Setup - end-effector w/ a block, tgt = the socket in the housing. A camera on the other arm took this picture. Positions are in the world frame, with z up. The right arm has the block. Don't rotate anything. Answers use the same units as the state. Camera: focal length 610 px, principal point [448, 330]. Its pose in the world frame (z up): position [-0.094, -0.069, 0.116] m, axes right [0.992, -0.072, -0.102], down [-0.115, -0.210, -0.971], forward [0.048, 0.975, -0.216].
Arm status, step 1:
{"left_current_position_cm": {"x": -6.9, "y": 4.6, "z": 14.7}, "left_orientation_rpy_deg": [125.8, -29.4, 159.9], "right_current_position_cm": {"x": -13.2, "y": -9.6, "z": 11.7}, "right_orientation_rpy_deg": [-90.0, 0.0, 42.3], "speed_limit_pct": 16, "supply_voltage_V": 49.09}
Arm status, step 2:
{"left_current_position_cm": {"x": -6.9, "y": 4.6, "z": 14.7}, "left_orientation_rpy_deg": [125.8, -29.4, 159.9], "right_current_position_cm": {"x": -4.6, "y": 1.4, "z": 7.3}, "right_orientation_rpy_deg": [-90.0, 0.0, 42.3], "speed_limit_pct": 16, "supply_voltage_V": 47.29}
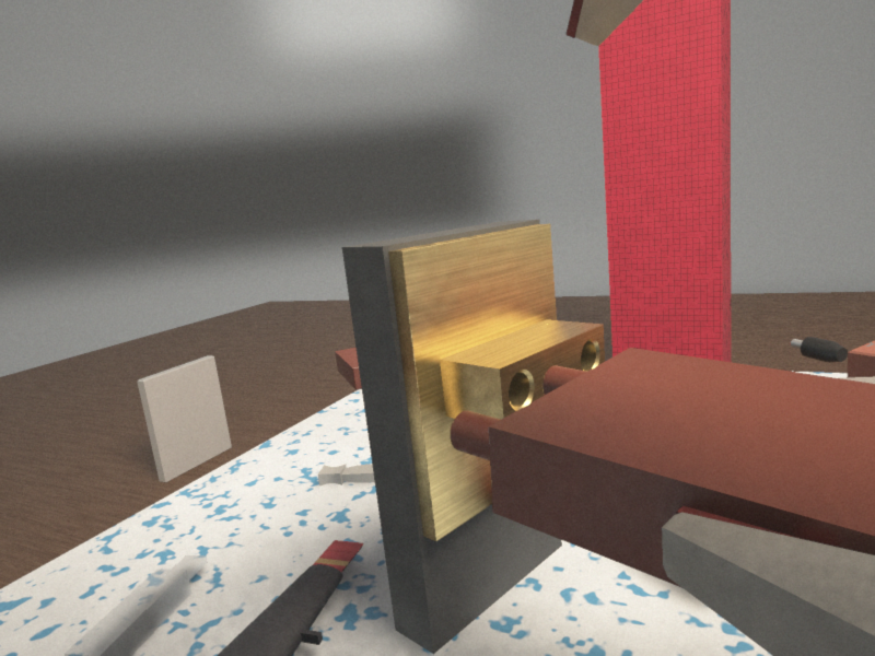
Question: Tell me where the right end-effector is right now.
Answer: {"x": -4.6, "y": 1.4, "z": 7.3}
